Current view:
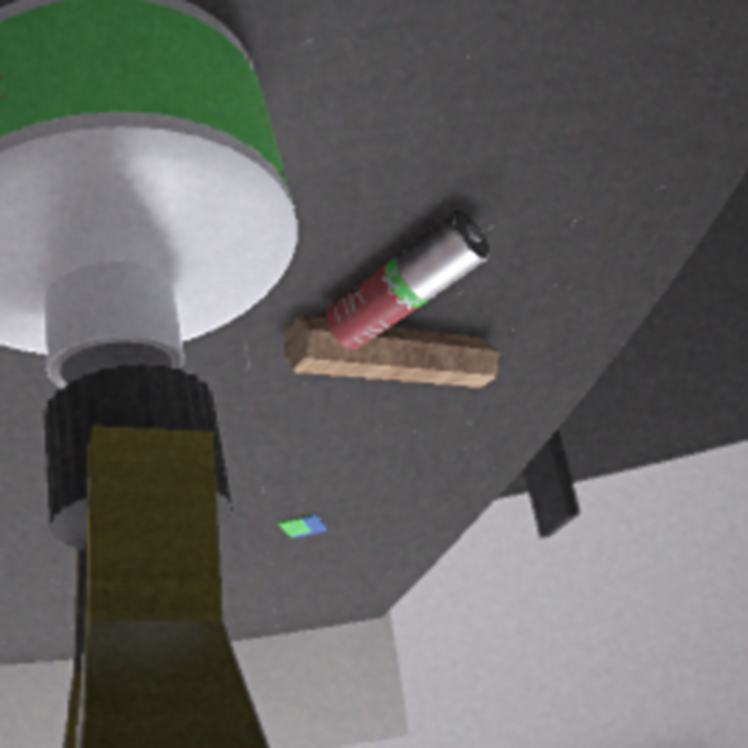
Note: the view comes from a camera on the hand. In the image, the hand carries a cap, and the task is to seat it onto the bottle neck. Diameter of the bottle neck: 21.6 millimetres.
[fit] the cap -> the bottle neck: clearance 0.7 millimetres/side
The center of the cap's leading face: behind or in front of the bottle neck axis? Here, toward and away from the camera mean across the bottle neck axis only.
Behind

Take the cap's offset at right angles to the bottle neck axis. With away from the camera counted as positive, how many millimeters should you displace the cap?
-4 mm

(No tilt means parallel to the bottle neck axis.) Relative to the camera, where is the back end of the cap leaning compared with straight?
Toward the camera

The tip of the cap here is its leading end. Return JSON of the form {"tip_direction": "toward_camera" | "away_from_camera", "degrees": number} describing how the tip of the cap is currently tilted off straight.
{"tip_direction": "away_from_camera", "degrees": 6}

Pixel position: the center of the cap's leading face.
[128, 411]

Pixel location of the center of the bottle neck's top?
[115, 369]

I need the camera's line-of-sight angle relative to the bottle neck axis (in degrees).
63

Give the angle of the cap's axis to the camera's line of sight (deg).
60

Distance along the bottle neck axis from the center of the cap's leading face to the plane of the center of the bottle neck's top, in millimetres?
6 mm

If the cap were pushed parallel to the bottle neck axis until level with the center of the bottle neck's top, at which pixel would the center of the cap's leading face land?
[125, 379]

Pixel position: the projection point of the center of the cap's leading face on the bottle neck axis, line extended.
[118, 402]
